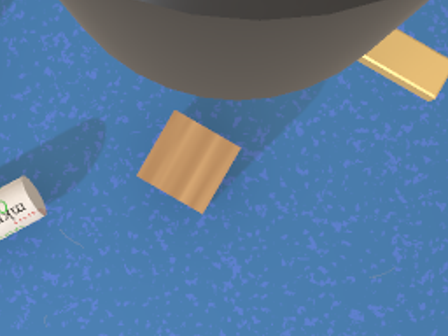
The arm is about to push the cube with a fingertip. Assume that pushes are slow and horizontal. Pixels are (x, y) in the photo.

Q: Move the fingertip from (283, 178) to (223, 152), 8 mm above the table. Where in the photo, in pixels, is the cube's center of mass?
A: (190, 163)

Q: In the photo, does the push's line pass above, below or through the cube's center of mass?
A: Above it

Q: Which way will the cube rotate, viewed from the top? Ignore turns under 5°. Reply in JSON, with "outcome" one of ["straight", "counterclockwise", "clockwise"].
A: {"outcome": "counterclockwise"}
